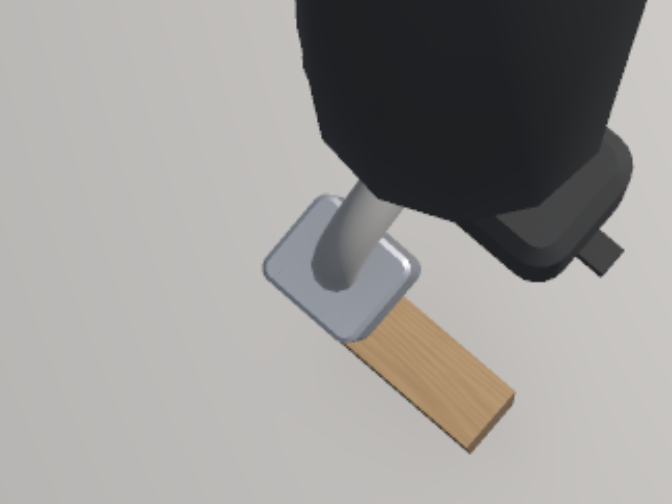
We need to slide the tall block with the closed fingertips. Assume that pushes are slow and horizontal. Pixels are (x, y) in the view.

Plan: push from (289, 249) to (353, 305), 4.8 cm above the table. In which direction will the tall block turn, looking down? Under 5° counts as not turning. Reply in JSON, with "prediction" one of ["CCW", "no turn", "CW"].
{"prediction": "no turn"}
